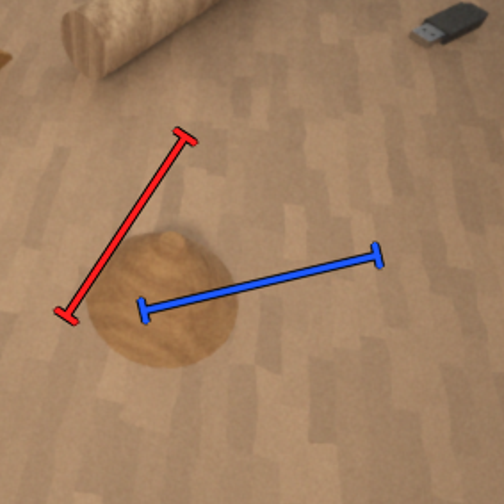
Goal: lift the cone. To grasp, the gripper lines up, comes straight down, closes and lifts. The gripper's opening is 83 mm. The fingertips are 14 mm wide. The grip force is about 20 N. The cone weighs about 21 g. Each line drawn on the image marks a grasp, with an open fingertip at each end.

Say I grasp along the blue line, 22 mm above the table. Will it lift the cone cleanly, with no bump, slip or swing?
No.
